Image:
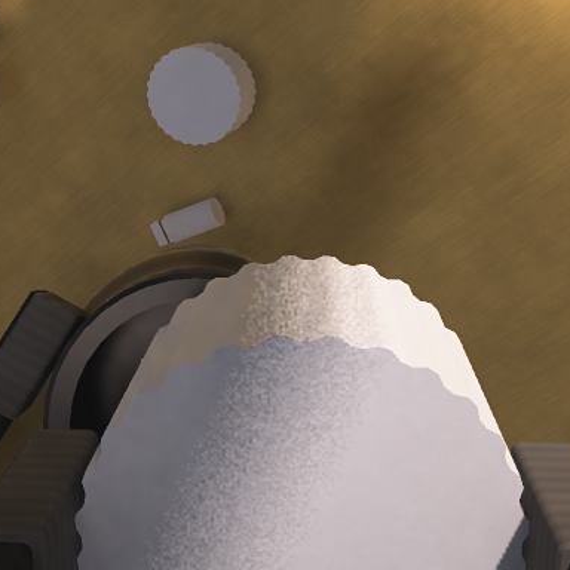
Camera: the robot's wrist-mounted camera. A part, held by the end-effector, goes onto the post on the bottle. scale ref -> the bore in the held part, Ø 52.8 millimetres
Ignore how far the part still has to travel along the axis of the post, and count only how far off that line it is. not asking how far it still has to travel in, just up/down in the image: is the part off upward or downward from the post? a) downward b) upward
b
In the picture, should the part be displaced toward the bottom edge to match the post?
Yes
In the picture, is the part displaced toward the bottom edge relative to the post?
No
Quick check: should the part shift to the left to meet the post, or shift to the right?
It should shift to the left.
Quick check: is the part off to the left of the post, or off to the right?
It's off to the right.
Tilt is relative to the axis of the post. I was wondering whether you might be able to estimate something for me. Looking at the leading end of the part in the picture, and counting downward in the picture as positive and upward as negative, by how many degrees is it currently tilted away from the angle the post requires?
-15°
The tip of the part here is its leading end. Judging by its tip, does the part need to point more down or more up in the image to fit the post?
down
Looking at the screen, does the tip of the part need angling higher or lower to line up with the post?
Lower
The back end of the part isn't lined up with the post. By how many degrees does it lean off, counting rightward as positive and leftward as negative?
-8°
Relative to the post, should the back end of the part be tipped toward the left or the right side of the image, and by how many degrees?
Toward the right side, 8 degrees
